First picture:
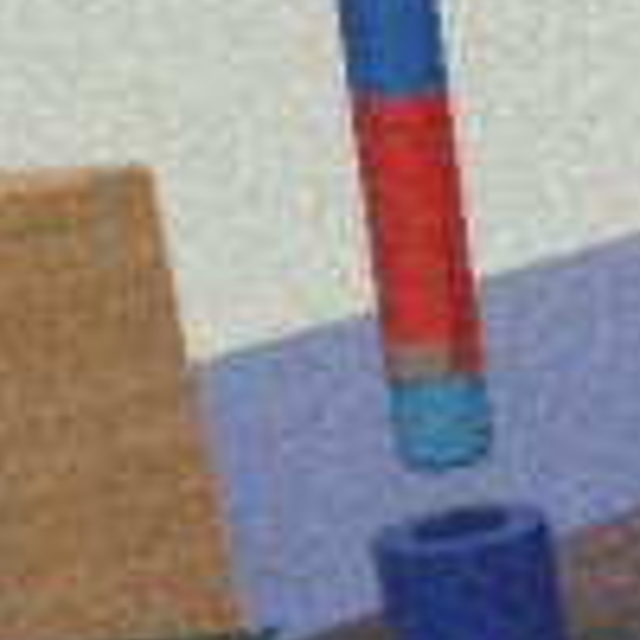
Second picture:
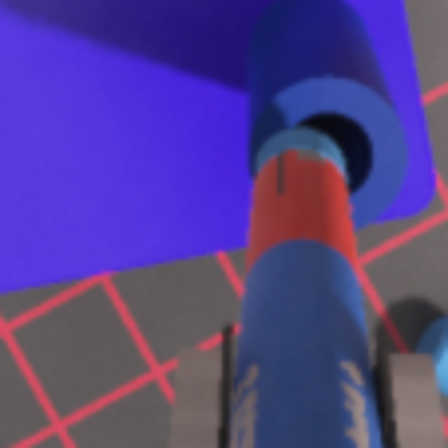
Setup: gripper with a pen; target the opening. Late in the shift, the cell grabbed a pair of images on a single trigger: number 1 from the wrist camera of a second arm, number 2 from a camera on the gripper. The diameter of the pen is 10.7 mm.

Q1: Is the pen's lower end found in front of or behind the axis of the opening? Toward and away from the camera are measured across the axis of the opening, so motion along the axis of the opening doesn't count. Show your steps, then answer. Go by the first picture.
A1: The first picture: leading end at [446, 462], opening at [460, 526]
The second picture: leading end at [299, 170], opening at [327, 156]
Let g be the gap along the axis, d the offset away from the first picture's camera, and s the offset to the right in the first picture
s ≈ -0.3 mm
In the first picture it looks 7.1 mm out along the axis: 0.97 g + 0.24 d = 7.1
In the second picture it looks -3.6 mm across the axis (right is positive): -0.94 d + 0.35 s = -3.6
Solving: g = 6.4 mm, d = 3.7 mm
=> behind

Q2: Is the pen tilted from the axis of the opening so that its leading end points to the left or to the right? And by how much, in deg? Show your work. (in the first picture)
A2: Leading end at [446, 462]
30 mm back along its center line: [411, 189]
If it were straight, that would be at [401, 192]
The difference has a component of 10.9 px to the right
At about 9.35 px/mm, that's 10.9 / 9.35 = 1.2 mm
Its rear end leans asin(1.2 / 30) = 2° that way, so its leading end points to the left
=> left, 2 degrees

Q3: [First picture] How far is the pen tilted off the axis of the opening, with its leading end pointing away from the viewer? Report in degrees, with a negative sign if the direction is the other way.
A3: -2
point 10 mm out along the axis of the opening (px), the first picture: [445, 438]
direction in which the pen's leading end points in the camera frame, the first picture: [0.11, 0.96, 0.24]
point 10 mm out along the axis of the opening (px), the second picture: [332, 184]
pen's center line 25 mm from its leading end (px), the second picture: [301, 241]
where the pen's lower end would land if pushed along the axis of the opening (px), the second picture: [298, 153]
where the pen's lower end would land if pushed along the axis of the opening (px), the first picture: [456, 518]
